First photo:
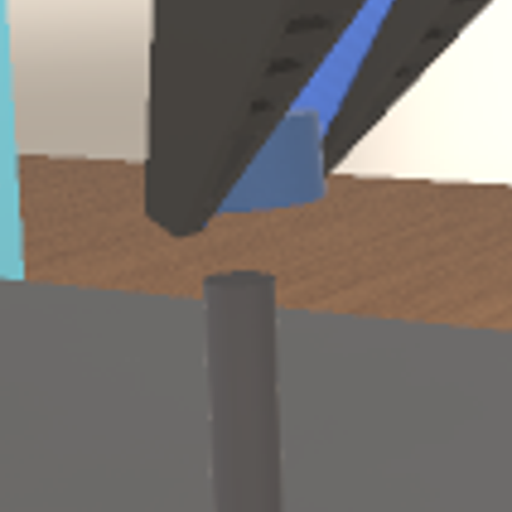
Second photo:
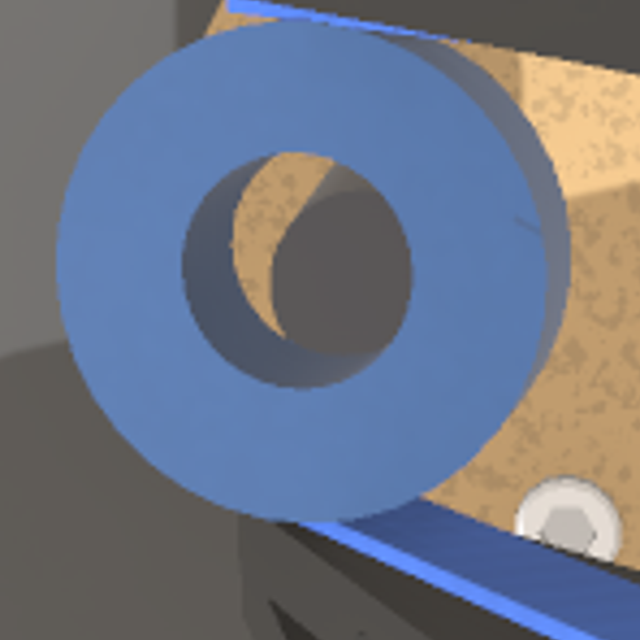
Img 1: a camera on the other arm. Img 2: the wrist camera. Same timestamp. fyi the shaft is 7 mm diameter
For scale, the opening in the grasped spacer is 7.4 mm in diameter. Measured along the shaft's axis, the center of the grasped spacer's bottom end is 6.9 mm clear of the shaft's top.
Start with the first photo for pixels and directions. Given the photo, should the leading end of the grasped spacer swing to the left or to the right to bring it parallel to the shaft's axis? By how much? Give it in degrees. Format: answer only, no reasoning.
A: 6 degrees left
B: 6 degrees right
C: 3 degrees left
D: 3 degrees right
C

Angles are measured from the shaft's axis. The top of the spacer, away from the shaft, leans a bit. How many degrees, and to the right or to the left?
3° to the left

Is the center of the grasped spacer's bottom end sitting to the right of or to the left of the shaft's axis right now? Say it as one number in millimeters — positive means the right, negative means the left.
0.9

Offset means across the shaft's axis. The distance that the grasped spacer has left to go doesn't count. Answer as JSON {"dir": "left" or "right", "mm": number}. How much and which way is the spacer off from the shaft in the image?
{"dir": "right", "mm": 0.9}

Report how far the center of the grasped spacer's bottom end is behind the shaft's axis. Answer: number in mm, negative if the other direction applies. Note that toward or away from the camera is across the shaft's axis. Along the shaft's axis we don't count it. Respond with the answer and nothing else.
2.2

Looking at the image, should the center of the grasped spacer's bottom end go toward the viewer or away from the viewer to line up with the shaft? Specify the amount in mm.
2.2 mm toward
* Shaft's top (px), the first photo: (238, 278)
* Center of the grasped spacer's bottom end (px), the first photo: (245, 203)
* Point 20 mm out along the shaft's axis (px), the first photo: (230, 72)
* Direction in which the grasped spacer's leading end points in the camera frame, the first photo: [0.09, 0.99, 0.11]
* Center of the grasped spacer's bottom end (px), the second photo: (338, 245)
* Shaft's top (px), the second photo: (365, 287)
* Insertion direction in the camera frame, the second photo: [0.22, 0.03, 0.98]
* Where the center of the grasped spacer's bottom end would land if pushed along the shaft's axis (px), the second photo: (353, 220)
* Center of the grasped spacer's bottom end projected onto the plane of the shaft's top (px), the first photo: (248, 273)

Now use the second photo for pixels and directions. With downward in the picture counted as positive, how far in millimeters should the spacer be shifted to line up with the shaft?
+2.4 mm

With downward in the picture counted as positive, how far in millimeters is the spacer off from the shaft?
-2.4 mm

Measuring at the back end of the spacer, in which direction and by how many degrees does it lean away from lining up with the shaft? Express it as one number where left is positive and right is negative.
+5°
